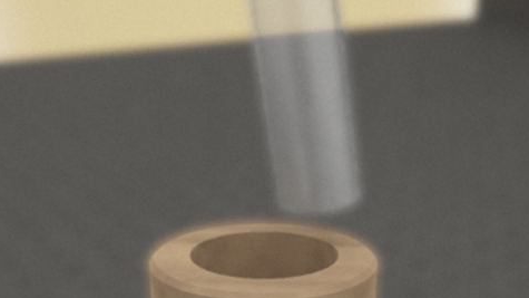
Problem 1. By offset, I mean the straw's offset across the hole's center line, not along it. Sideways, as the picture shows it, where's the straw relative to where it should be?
Too far right
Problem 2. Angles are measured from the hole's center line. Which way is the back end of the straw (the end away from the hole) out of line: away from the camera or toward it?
Toward it
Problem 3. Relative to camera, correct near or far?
Near
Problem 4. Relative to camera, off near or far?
Far
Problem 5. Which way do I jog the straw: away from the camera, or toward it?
toward
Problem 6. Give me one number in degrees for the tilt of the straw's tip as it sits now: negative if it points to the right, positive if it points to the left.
-8.3°
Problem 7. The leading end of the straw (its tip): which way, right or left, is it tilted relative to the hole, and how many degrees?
Right, 8.3°
